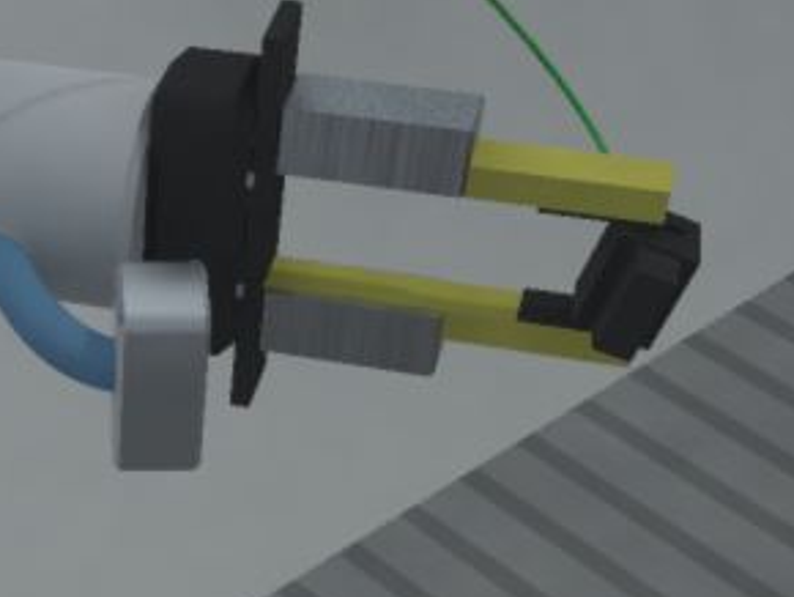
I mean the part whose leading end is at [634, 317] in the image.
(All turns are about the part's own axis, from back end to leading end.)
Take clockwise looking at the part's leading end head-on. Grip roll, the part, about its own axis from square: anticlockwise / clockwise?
clockwise
